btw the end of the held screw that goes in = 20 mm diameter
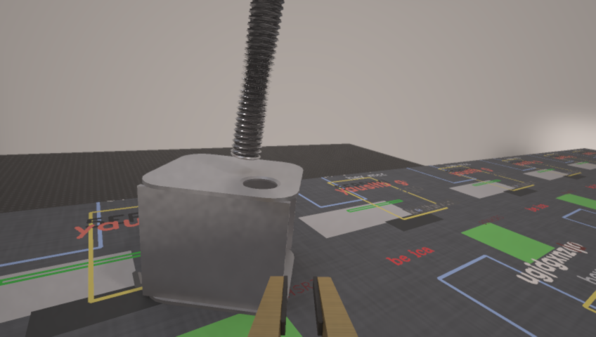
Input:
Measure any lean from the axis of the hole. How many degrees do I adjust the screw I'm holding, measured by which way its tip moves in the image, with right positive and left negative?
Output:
5°

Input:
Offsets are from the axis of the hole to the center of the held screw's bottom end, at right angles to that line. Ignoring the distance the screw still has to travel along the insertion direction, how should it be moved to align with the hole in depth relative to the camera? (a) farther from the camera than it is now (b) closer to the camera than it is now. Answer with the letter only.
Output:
b

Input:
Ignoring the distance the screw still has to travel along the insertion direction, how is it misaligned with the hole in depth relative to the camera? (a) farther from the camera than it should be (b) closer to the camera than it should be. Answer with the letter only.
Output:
a

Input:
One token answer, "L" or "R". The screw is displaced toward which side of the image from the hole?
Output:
L

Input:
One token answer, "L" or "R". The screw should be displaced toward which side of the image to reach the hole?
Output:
R

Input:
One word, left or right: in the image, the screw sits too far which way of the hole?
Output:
left
